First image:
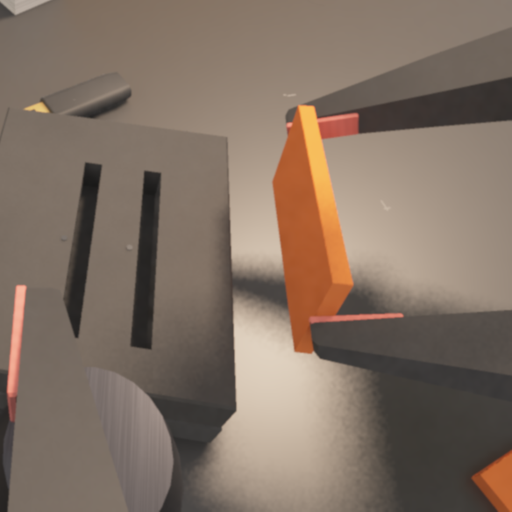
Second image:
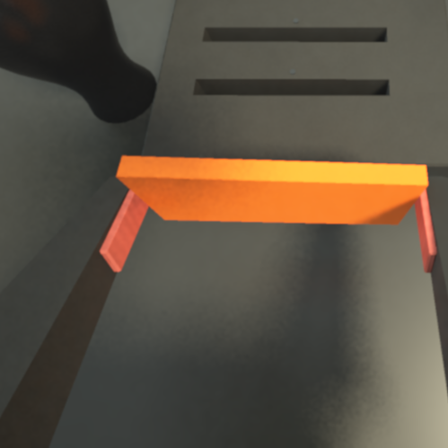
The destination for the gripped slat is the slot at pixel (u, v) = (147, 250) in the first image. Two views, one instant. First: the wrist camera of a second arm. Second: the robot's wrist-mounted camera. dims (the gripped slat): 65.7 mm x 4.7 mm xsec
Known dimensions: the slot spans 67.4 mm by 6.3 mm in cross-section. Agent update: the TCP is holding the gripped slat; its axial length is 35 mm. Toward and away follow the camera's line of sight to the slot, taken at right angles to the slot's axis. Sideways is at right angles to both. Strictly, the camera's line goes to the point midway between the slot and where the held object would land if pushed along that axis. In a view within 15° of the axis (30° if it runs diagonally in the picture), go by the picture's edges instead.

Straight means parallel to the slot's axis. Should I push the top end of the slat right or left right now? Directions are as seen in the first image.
Right

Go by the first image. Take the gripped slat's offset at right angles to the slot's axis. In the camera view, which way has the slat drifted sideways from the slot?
To the right

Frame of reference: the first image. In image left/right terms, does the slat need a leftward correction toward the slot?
Yes

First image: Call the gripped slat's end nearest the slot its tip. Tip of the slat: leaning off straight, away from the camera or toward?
Toward

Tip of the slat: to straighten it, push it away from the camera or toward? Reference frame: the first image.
Away

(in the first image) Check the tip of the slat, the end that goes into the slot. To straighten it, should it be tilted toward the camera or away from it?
Away from it
